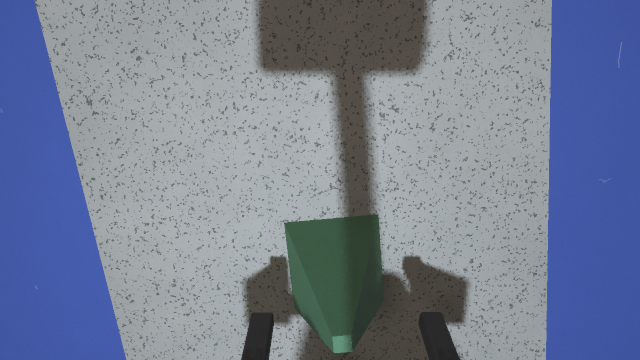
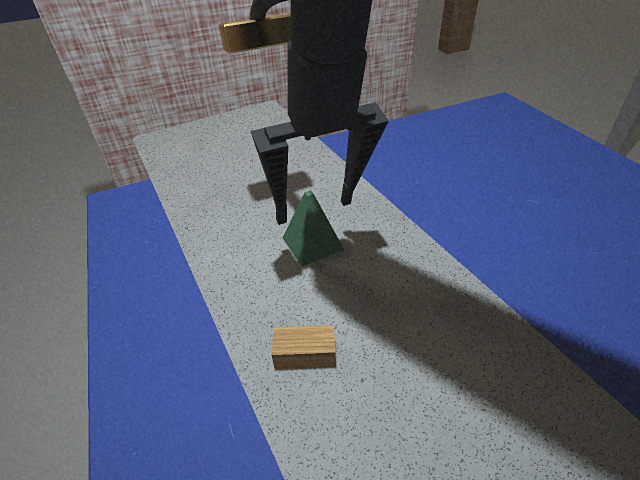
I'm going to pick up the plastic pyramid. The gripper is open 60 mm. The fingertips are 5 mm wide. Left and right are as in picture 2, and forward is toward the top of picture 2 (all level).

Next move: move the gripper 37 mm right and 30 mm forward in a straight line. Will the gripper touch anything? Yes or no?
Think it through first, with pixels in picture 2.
Path of the gripper's tip: (314, 211) to (349, 192)
Height above the table: 46 mm to 46 mm
After 18 mm, a finger hits the plastic pyramid at (299, 209).
Answer: Yes
